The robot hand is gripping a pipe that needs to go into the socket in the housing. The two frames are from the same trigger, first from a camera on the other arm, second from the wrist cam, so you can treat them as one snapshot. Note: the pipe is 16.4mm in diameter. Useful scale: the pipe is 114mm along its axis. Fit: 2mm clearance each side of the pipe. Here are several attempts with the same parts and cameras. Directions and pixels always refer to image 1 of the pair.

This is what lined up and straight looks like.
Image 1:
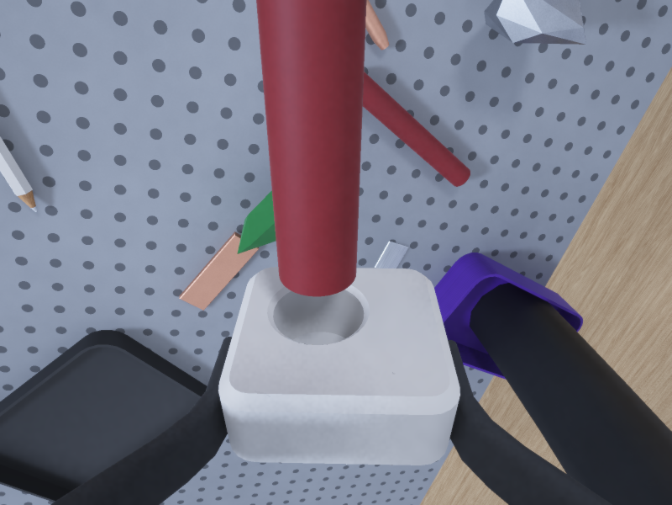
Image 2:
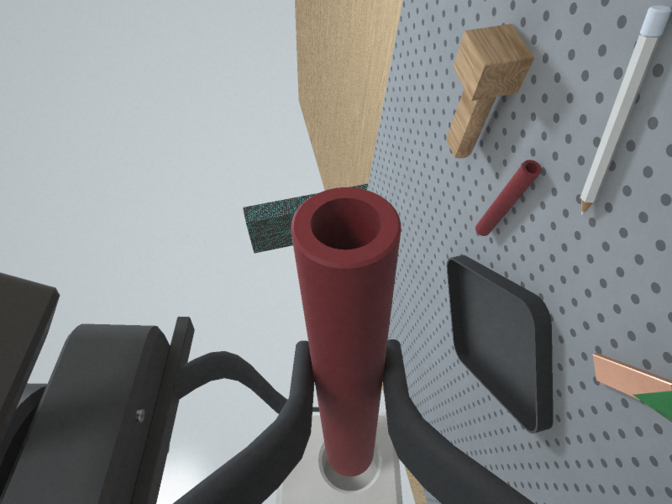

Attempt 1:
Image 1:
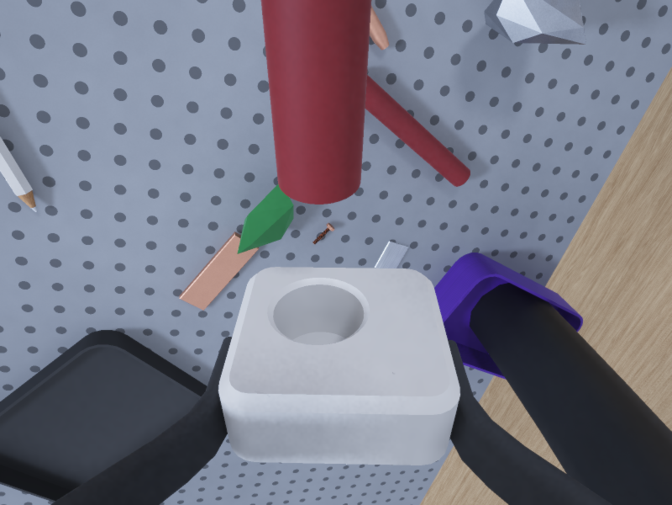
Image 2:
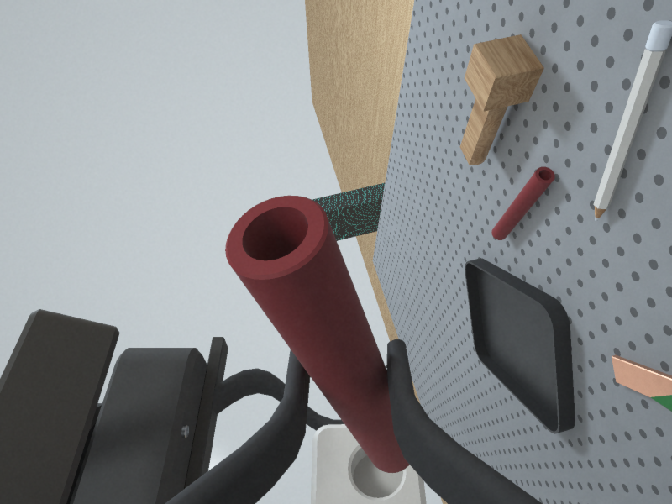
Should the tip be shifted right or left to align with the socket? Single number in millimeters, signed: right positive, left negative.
-0.7

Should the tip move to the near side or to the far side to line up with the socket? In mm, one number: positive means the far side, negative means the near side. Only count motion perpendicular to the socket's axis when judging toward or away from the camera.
-5.2

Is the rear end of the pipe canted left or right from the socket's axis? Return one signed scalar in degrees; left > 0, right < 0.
0.0

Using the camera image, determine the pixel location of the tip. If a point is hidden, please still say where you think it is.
(319, 179)

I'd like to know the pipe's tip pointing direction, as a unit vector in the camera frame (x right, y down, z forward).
[-0.01, 0.71, 0.70]

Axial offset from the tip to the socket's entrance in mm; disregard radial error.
29.0 mm
